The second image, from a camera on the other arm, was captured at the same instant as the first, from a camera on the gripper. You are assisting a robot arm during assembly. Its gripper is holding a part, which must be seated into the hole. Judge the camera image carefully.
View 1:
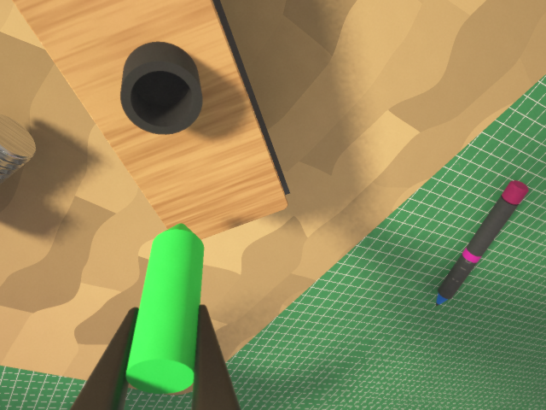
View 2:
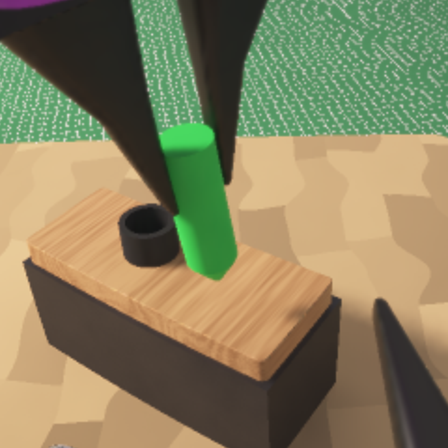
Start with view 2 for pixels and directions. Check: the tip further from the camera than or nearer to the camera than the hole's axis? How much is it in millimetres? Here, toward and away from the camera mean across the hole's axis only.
35.3 mm nearer

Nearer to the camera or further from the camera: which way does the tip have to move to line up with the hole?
further
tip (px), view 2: (217, 277)
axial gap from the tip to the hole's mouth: 2.5 mm
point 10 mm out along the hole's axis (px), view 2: (143, 195)
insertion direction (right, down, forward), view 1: [-0.20, -0.64, 0.74]
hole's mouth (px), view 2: (147, 220)
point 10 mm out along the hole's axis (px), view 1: (162, 120)
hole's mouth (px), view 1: (162, 100)
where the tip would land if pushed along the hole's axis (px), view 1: (180, 221)
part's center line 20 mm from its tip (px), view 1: (174, 278)

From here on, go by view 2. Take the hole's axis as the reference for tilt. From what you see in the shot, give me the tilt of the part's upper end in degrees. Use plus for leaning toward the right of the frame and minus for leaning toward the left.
-7°

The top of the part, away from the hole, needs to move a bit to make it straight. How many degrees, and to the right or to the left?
7° to the right
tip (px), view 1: (181, 227)

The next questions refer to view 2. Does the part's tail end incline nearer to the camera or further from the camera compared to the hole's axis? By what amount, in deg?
4 degrees nearer

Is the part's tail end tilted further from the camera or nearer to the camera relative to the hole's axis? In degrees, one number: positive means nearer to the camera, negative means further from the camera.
4
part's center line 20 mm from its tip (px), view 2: (204, 225)

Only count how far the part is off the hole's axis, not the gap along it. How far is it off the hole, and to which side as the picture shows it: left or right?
19.5 mm to the right

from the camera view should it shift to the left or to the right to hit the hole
to the left
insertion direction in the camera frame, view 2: [-0.01, 0.85, 0.52]
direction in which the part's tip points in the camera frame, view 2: [0.09, 0.80, 0.59]
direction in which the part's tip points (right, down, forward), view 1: [-0.07, -0.65, 0.76]
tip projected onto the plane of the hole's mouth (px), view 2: (218, 283)

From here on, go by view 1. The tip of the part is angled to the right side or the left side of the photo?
It is angled to the right side.

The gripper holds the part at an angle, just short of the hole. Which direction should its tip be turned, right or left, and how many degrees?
Left, 8 degrees
